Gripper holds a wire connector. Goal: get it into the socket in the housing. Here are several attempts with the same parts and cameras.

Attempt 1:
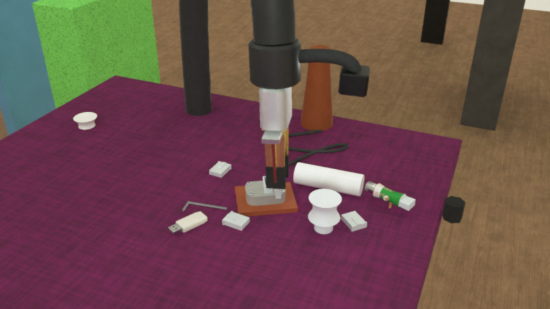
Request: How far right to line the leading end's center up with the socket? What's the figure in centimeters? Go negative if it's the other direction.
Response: -1.2
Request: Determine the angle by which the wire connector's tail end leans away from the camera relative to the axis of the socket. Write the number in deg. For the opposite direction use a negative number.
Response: -5
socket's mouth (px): x=267, y=180
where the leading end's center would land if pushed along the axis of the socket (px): x=277, y=195
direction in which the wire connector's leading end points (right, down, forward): [-0.02, 0.81, 0.58]

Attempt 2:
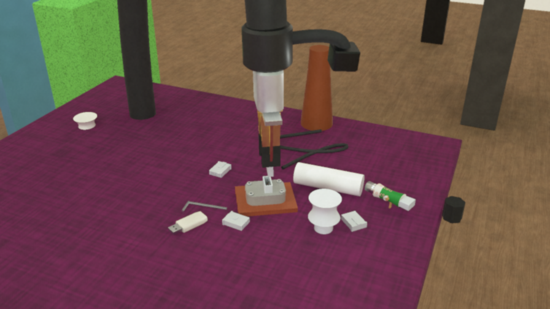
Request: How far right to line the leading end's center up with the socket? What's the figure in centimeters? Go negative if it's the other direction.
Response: -0.3
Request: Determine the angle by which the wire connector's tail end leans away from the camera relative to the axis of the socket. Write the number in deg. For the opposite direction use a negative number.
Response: 0
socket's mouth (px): x=267, y=180
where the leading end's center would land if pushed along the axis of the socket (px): x=269, y=180
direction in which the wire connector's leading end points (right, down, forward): [0.01, 0.86, 0.50]

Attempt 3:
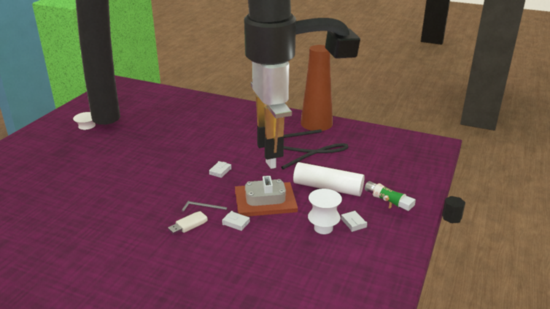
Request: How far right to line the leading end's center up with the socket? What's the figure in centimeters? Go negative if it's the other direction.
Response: -0.4
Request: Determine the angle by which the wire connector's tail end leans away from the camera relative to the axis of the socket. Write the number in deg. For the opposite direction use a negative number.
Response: +4
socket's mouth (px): x=267, y=180
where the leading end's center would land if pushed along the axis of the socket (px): x=270, y=179
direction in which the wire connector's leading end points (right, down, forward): [0.01, 0.90, 0.45]

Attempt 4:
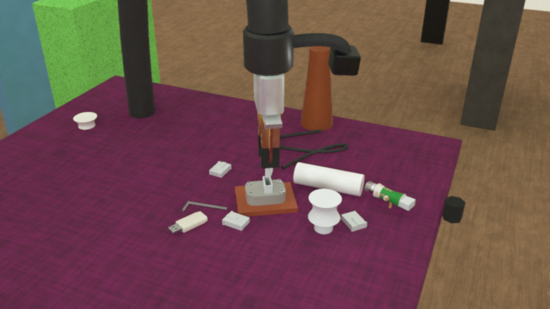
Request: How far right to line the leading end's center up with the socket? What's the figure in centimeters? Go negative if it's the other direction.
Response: -0.2
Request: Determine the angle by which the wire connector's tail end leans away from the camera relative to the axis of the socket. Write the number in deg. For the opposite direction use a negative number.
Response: +2
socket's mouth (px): x=267, y=180
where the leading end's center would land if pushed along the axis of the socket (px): x=269, y=179
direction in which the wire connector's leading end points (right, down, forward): [0.00, 0.88, 0.48]

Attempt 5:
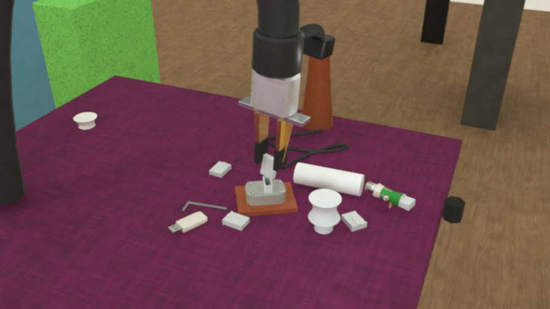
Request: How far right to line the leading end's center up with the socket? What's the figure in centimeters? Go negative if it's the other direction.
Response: 0.0
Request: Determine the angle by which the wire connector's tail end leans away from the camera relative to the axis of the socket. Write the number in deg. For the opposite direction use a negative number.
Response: +2
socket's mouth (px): x=267, y=180
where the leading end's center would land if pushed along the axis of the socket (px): x=267, y=180
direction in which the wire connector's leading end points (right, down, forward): [-0.17, 0.86, 0.48]

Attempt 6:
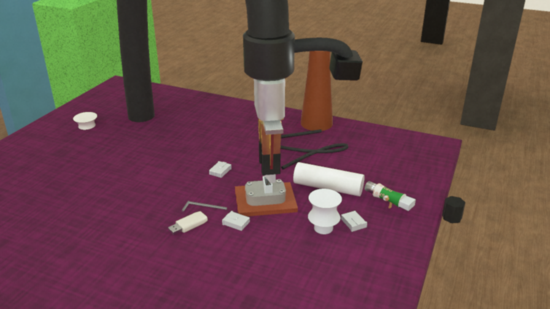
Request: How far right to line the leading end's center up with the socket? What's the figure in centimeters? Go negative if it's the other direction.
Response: -0.3
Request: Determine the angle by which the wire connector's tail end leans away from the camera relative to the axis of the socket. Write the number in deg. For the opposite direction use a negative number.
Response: -10
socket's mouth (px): x=267, y=180
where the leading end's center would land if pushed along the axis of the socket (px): x=269, y=183
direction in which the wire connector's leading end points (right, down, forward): [-0.01, 0.75, 0.66]

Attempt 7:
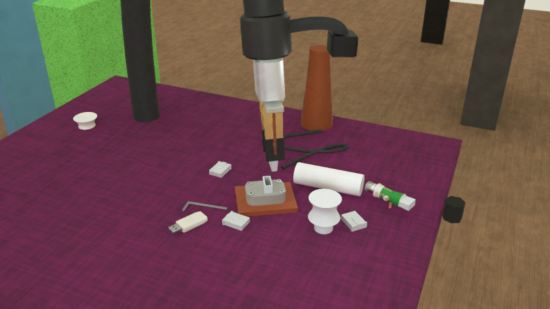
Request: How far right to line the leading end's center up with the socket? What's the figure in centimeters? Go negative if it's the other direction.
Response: -0.7
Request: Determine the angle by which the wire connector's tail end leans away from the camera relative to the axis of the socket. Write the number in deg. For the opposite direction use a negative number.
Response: -8
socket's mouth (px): x=267, y=180
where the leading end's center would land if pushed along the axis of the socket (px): x=272, y=180
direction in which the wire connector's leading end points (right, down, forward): [-0.07, 0.78, 0.62]

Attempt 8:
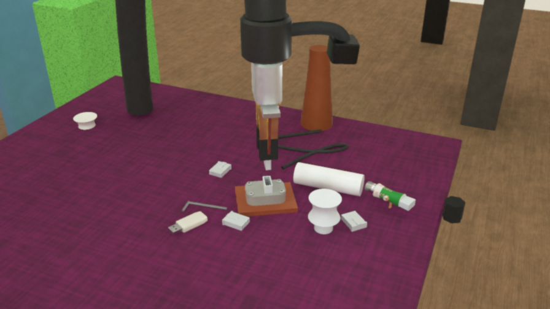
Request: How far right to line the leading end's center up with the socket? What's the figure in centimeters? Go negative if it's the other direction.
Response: 0.0
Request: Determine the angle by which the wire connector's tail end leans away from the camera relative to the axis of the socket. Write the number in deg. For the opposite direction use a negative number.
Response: 0
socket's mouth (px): x=267, y=180
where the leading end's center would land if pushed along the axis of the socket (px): x=267, y=180
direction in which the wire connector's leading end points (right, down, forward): [0.00, 0.86, 0.51]
